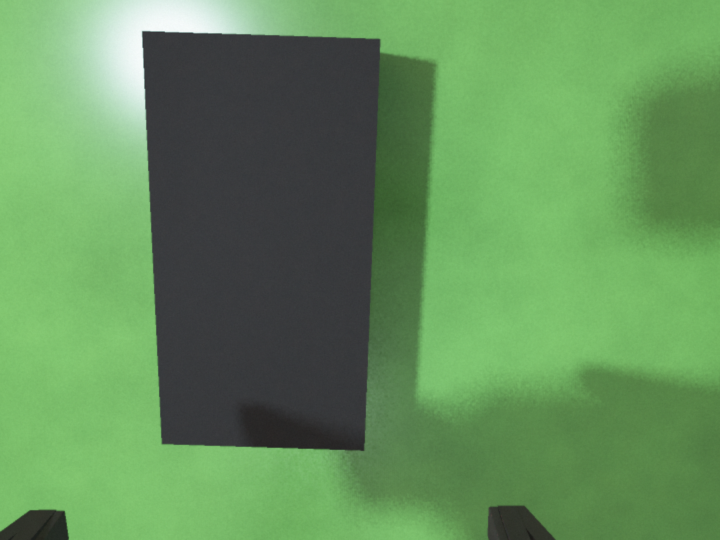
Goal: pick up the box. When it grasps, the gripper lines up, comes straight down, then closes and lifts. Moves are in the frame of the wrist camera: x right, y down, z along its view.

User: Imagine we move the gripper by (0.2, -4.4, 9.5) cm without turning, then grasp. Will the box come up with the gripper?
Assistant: No.

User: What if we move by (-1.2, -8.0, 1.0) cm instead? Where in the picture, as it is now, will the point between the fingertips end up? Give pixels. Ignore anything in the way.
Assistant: (217, 70)

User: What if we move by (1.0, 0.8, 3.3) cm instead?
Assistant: (343, 503)
